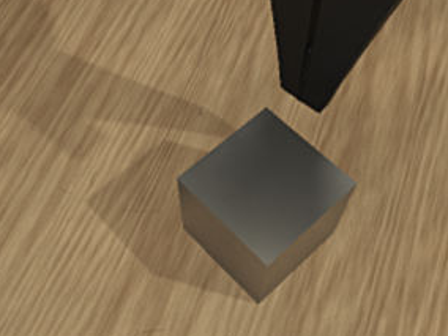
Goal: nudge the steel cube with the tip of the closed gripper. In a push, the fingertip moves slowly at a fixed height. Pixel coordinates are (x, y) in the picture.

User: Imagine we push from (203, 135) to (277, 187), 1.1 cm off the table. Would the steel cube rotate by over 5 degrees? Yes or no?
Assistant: Yes
